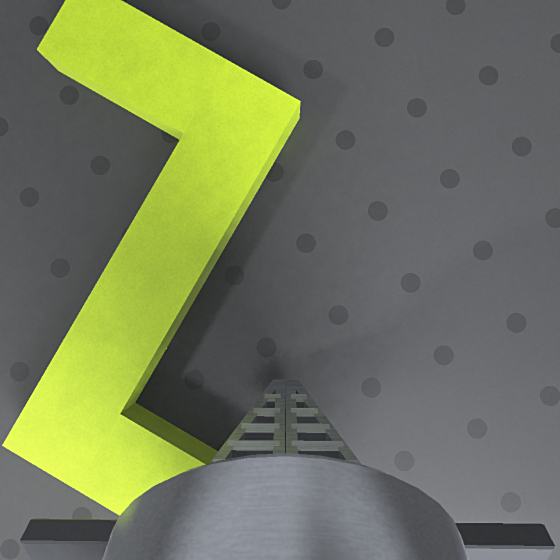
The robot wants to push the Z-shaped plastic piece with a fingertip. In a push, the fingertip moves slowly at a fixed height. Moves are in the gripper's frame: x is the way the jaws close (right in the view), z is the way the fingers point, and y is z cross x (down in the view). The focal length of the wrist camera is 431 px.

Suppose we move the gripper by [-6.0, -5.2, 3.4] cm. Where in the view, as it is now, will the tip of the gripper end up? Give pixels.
[111, 214]

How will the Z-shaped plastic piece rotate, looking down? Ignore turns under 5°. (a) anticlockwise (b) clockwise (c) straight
c
